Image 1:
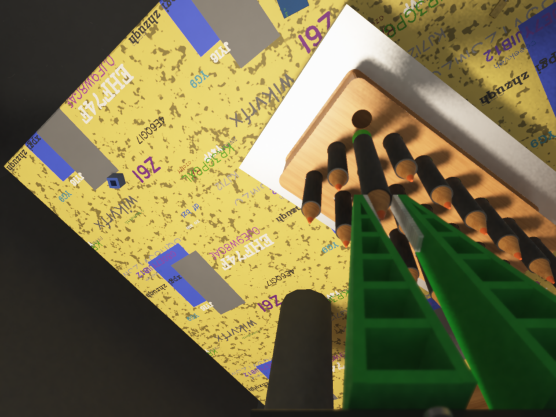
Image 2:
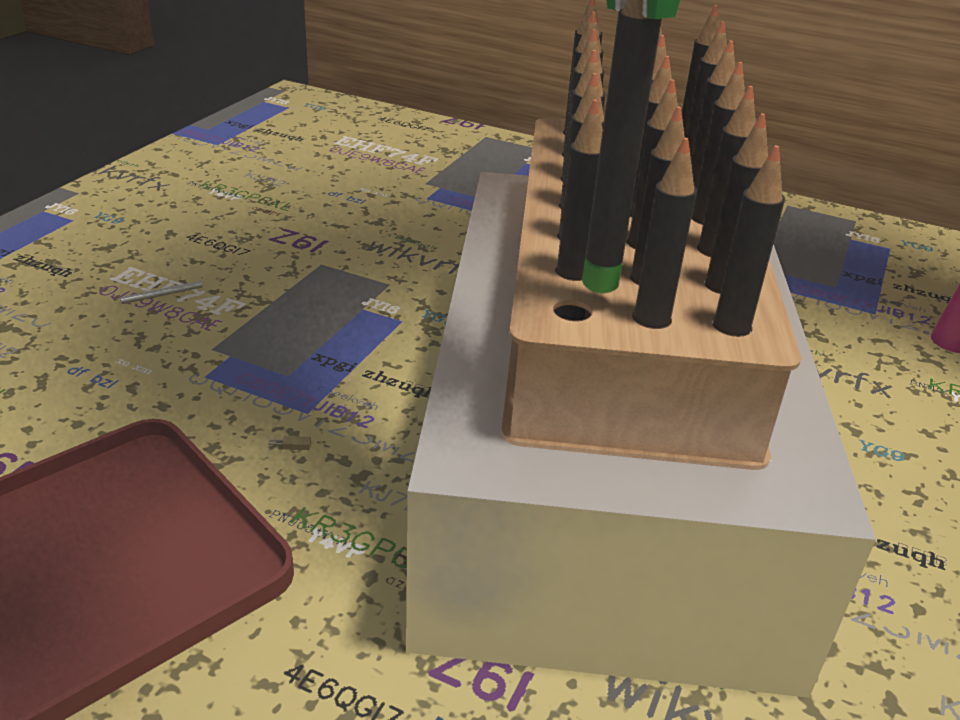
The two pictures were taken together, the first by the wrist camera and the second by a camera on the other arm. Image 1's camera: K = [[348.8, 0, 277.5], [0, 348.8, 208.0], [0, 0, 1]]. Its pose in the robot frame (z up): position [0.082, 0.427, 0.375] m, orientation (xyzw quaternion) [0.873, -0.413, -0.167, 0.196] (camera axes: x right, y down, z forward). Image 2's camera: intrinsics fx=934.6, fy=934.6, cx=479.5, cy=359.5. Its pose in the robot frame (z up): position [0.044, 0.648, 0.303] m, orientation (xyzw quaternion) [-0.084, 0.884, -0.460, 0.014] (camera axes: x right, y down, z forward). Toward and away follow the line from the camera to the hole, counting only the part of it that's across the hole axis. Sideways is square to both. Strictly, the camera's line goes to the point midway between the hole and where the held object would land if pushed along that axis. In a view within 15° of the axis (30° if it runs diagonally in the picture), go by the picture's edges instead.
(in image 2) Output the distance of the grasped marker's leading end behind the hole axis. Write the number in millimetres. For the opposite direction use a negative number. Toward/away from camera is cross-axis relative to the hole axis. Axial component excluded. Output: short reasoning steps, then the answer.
Image 2: leading end at [600, 285], hole at [572, 310]
Image 1: leading end at [361, 138], hole at [361, 119]
Let g be the gap along the axis, d the offset away from image 2's camera, and s the offset to the right in image 2
s ≈ 8.3 mm
In image 2 it looks 9.9 mm out along the axis: 0.85 g + 0.52 d - 0.01 s = 9.9
In image 1 it looks 11.9 mm out along the axis: 0.27 g + 0.83 d + 0.48 s = 11.9
Solving: g = 7.4 mm, d = 7.1 mm
Answer: 7.1
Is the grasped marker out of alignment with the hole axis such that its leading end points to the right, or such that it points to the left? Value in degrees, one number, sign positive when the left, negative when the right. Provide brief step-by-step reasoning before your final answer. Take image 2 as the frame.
Leading end at [600, 285]
50 mm back along its center line: [620, 150]
If it were straight, that would be at [620, 150]
The difference has a component of 0.2 px to the right
At about 3.16 px/mm, that's 0.2 / 3.16 = 0.1 mm
Its back end leans asin(0.1 / 50) = 0° that way
Answer: 0
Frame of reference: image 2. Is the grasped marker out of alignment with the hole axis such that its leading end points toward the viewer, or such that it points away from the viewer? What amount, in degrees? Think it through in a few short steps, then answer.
Leading end at [600, 285]
50 mm back along its center line: [620, 150]
If it were straight, that would be at [620, 150]
The difference has a component of 0.0 px away from the viewer
At about 1.2 px/mm, that's 0.0 / 1.2 = 0.0 mm
Its back end leans asin(0.0 / 50) = 0° that way
Answer: 0°
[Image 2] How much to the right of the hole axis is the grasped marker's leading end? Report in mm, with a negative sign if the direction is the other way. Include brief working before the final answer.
Leading end at [600, 285], hole at [572, 310]
Gap along the axis ≈ 7.4 mm
Pushed straight in, it lands at [597, 303]
Its miss has a component of 23.6 px to the right
Scale that way ≈ 2.86 px/mm
Offset = 23.6 / 2.86 = 8.3 mm
Answer: 8.3
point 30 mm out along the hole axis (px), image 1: [365, 132]
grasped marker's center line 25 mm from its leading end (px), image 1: [364, 150]
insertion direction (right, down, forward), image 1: [0.13, -0.48, 0.87]
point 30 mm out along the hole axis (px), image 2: [582, 233]
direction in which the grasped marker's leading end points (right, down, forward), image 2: [-0.05, 0.82, 0.58]
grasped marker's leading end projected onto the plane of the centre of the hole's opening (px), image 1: [360, 135]
